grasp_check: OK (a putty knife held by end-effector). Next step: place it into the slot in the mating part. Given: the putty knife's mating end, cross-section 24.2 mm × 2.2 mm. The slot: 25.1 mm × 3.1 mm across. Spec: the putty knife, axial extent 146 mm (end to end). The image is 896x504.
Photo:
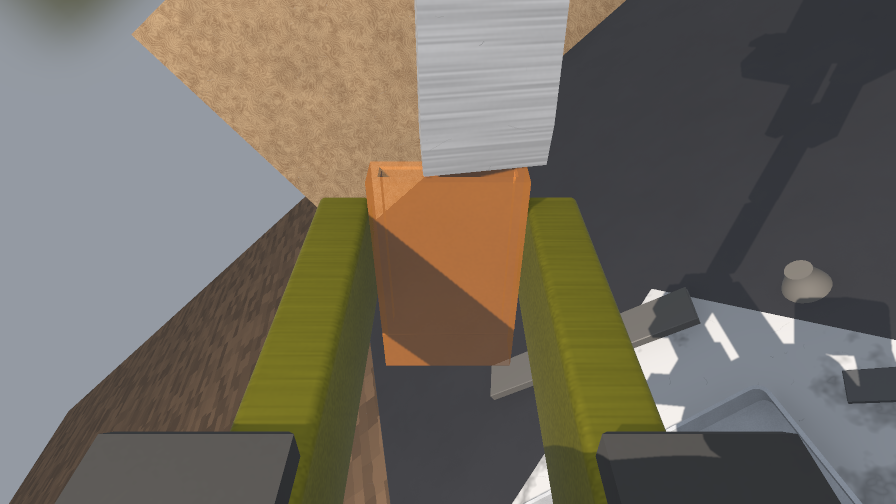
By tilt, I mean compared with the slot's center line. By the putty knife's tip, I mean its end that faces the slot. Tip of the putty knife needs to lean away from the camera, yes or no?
Yes
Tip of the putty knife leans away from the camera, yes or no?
No
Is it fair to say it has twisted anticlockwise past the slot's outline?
Yes
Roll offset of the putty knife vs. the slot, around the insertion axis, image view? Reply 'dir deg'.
ccw 12
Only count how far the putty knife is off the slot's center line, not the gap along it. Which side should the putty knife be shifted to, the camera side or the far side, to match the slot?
The camera side, 0.6 mm.
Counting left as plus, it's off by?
-7.0 mm
